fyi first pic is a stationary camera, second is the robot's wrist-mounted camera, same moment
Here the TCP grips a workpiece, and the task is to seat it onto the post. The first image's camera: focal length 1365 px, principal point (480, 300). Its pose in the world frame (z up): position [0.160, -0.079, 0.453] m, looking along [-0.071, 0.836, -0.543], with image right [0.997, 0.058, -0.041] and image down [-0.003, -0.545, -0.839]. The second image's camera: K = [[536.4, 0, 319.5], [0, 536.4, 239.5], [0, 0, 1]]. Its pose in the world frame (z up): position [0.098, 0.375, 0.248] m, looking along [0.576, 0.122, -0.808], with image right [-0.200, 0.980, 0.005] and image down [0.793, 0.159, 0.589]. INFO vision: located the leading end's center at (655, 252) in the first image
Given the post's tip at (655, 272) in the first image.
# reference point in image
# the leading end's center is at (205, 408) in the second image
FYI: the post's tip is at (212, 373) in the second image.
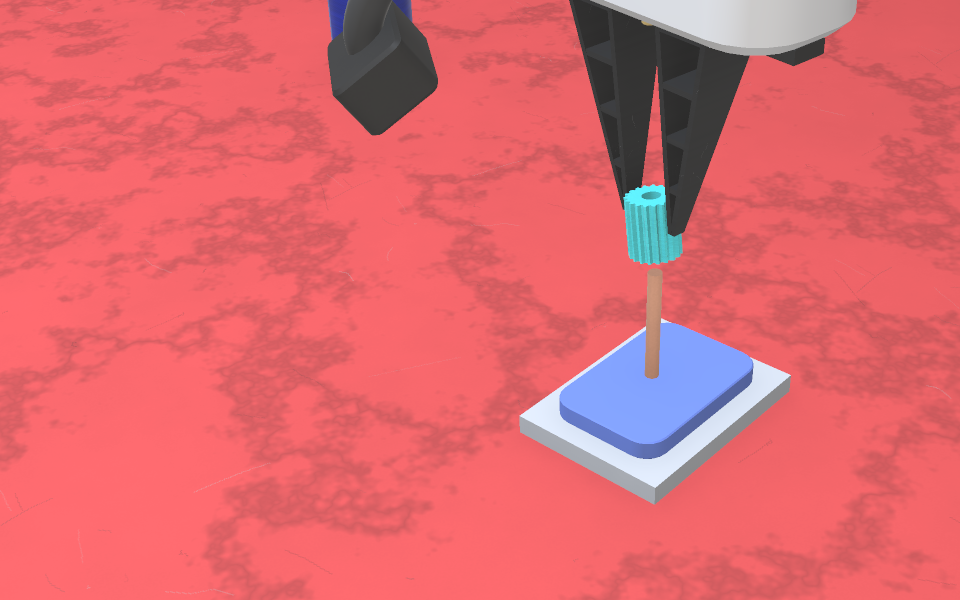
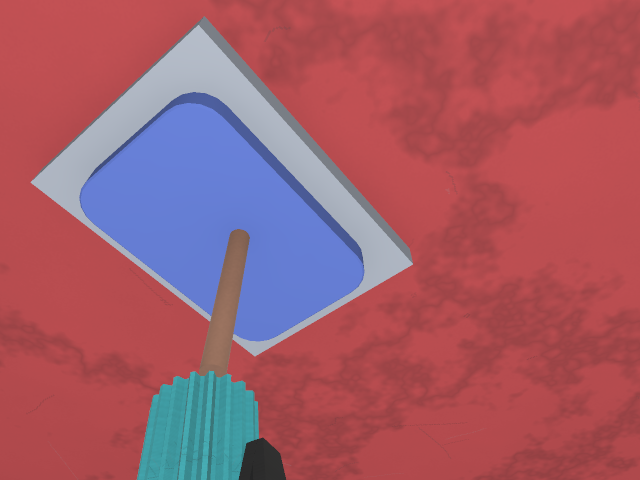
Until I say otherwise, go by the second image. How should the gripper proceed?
Swing the workpiece's tail end 5° left and 5° away from the camera, pivoting on its leading end. Then push it straight on.
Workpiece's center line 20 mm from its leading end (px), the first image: (652, 204)
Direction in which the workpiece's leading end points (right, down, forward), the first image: [0.13, 0.88, 0.45]
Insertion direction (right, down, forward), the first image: [0.04, 0.84, 0.54]
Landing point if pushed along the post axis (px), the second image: (212, 373)
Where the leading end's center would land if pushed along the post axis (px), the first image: (654, 272)
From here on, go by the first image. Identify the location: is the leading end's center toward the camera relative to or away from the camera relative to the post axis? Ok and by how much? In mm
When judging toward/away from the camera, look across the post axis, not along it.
Toward, 0.1 mm
